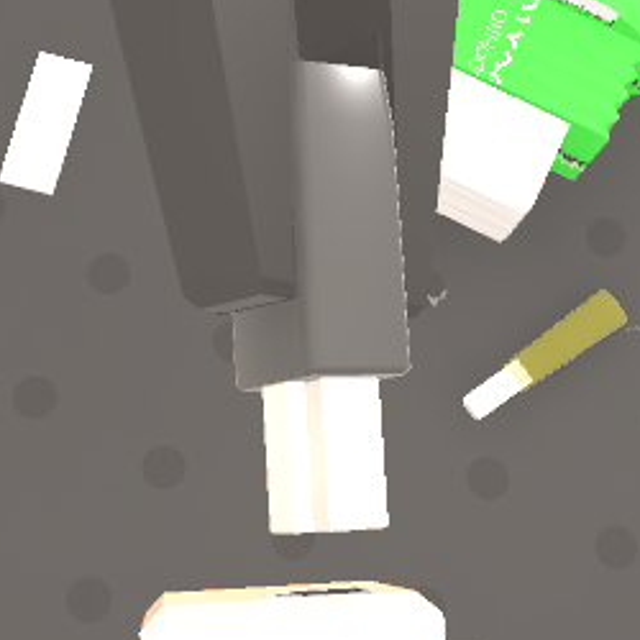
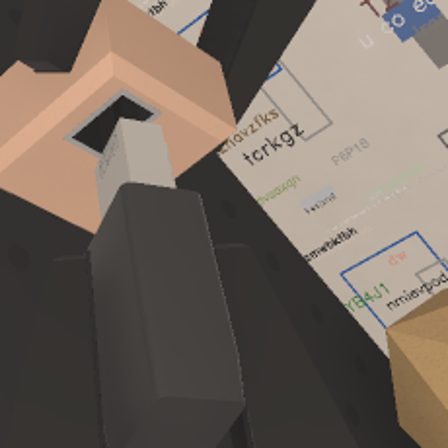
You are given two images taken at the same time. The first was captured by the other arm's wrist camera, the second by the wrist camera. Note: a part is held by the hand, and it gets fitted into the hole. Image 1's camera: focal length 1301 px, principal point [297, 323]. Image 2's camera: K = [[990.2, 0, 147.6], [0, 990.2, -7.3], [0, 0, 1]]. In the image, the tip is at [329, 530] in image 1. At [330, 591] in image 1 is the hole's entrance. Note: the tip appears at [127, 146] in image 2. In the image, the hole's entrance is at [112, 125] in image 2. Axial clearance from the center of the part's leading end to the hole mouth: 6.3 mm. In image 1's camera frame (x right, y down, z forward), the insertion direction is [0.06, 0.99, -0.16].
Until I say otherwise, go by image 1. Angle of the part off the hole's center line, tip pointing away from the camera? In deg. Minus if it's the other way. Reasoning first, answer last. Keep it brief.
Tip at [329, 530]
30 mm back along its center line: [312, 240]
If it were straight, that would be at [313, 241]
The difference has a component of 1.6 px towards the camera
At about 2.08 px/mm, that's 1.6 / 2.08 = 0.8 mm
Its tail end leans asin(0.8 / 30) = 2° that way, so its tip points away from the camera
=> 2
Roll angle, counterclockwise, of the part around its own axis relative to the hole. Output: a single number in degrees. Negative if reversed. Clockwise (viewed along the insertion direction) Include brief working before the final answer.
Across its tip, its midline runs from [291, 533] to [366, 527]
Matched to the hole, that would run from [286, 532] to [372, 527]
So it's rolled about 23° counterclockwise
=> 23
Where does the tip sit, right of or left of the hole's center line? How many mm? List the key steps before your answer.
Tip at [329, 530], hole at [330, 591]
Gap along the axis ≈ 6.3 mm
Pushed straight in, it lands at [333, 592]
Its miss has a component of 3.1 px right
Scale that way ≈ 9.84 px/mm
Offset = 3.1 / 9.84 = 0.3 mm
=> 0.3 mm right
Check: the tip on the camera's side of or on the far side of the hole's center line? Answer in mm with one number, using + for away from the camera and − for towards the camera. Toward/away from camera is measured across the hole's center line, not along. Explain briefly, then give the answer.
Image 1: tip at [329, 530], hole at [330, 591]
Image 2: tip at [127, 146], hole at [112, 125]
Let g be the gap along the axis, d the offset away from image 1's camera, and s the offset to the right in image 1
s ≈ 0.3 mm
In image 1 it looks 6.1 mm out along the axis: 1.0 g + 0.05 d = 6.1
In image 2 it looks 1.8 mm across the axis (right is positive): -0.82 d - 0.58 s = 1.8
Solving: g = 6.2 mm, d = -2.4 mm
=> -2.4
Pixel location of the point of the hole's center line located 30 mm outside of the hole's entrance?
[313, 304]
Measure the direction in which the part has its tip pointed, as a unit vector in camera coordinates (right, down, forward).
[0.06, 0.99, -0.13]
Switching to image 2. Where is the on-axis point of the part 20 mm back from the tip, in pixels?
[145, 253]
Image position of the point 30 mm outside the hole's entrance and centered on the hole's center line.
[133, 286]
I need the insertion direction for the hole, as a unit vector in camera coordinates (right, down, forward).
[-0.12, -0.62, 0.77]
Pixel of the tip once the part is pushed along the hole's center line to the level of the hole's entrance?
[122, 117]
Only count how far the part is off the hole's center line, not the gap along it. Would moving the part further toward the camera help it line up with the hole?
No
